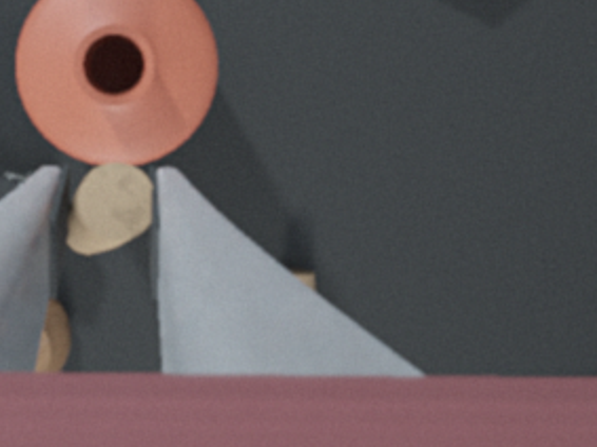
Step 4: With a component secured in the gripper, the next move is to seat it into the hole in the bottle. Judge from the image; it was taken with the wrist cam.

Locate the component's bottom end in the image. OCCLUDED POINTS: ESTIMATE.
(87, 229)

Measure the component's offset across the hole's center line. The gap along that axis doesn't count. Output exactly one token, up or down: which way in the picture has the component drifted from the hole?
down

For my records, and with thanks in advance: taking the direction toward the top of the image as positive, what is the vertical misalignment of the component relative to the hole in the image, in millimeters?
-35 mm

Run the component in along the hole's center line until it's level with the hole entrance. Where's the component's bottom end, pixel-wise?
(88, 227)

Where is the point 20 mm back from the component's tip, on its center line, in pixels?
(102, 215)

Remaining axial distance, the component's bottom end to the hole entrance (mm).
Can't tell exactly when looking along the axis: about 0 to 7 mm. A side view would help.

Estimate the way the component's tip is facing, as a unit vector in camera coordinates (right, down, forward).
[-0.20, 0.22, 0.95]

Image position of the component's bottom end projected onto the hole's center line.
(113, 65)

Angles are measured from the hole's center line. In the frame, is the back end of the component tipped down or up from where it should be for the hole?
up

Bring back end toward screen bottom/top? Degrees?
Toward screen bottom, 17.1°

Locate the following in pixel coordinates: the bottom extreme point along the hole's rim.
(114, 96)

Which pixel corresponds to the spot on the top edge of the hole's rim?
(114, 33)
